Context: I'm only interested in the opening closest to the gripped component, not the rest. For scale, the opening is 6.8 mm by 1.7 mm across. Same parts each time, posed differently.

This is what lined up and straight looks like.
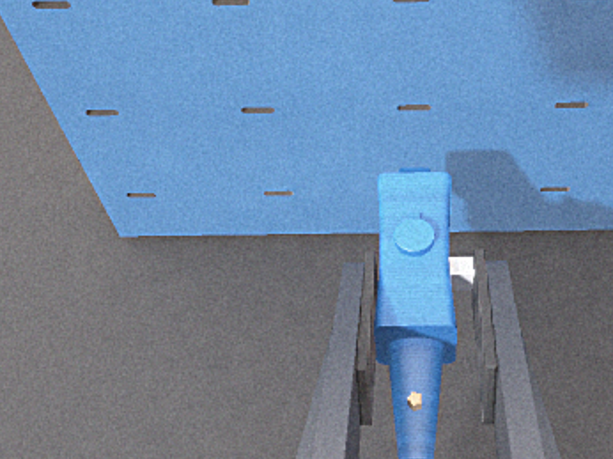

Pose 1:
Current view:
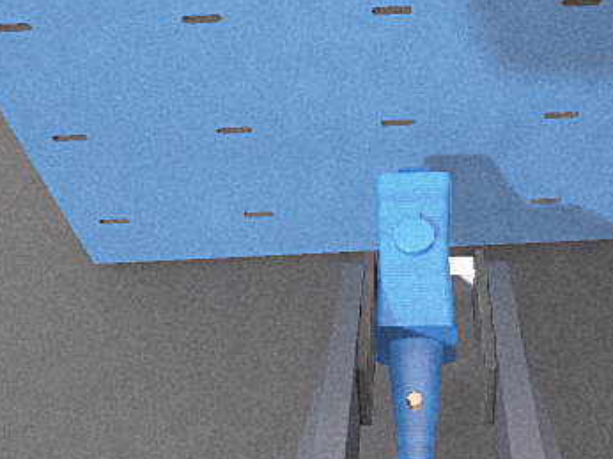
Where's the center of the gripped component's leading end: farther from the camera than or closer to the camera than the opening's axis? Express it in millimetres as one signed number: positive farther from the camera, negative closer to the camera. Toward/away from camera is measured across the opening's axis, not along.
3.3
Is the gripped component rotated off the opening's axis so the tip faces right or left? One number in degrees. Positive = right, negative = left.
2
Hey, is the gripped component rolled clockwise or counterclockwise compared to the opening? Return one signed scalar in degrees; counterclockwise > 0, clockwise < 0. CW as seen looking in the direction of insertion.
0
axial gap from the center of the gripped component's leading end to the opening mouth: 9.1 mm

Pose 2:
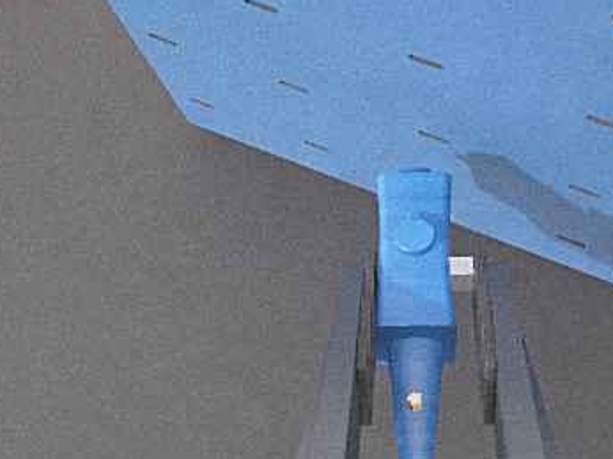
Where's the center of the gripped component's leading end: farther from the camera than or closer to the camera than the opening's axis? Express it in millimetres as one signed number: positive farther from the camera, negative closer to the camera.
-4.4
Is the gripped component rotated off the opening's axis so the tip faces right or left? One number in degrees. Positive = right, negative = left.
-20
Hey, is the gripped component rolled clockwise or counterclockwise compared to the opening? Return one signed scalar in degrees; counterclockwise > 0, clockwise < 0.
0
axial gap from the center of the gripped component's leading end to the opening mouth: 9.7 mm

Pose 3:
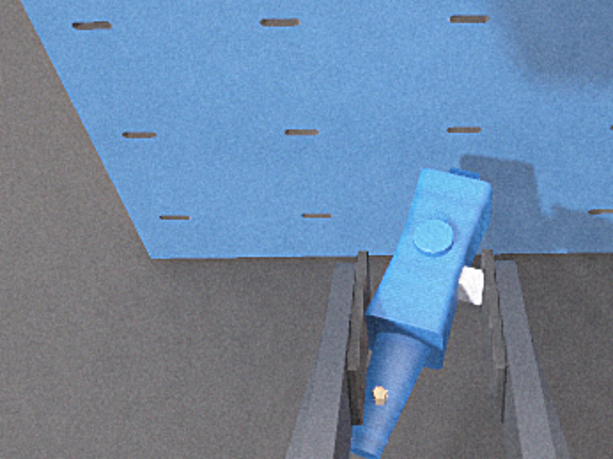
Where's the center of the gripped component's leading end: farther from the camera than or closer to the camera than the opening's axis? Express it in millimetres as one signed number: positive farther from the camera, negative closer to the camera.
1.6
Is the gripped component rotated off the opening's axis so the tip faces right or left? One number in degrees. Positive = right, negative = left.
18
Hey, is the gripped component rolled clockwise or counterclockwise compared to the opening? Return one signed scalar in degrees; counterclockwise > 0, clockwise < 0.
0
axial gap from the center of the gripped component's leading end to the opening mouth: 9.2 mm
